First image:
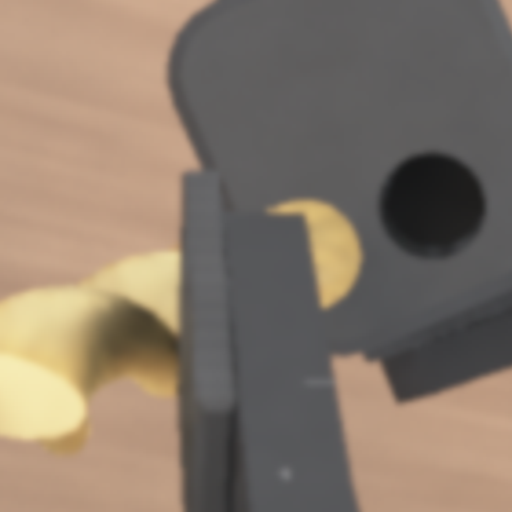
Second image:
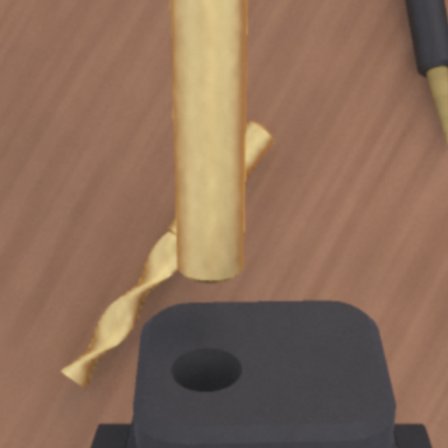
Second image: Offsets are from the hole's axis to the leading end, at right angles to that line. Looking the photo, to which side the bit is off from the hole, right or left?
Right
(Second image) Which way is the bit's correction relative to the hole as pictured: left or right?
Left
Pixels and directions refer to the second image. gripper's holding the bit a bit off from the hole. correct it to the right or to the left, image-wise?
to the left
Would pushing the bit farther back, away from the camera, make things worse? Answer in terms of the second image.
Yes
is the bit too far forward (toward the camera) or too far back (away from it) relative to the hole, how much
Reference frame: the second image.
too far back, 10.7 mm
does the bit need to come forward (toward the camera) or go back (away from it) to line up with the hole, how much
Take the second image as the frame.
forward, 10.7 mm
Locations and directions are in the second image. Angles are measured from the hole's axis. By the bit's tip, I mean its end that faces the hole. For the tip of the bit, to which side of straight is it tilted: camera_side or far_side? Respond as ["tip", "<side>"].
["tip", "camera_side"]
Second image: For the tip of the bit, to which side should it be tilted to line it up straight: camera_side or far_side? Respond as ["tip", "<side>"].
["tip", "far_side"]
